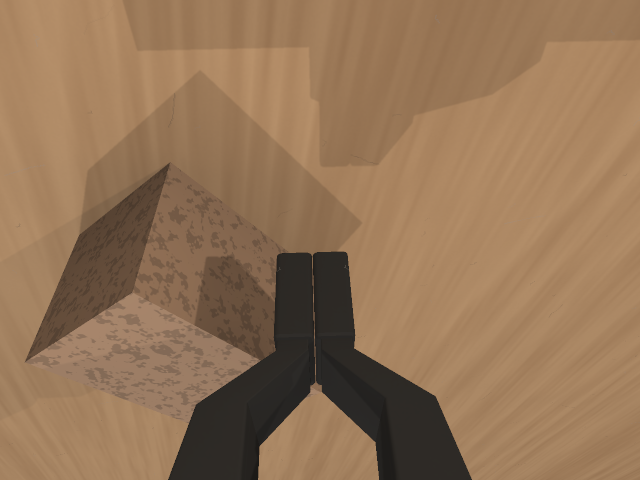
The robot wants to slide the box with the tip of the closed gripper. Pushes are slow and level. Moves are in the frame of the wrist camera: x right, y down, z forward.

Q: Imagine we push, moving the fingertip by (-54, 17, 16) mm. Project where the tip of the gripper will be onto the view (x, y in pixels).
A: (130, 334)

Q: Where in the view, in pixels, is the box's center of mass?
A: (195, 310)

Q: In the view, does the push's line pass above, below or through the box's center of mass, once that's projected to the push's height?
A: Above it

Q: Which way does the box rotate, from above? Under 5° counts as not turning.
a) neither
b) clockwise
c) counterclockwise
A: c

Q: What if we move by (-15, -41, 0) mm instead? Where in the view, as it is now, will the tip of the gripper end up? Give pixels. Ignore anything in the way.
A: (255, 124)
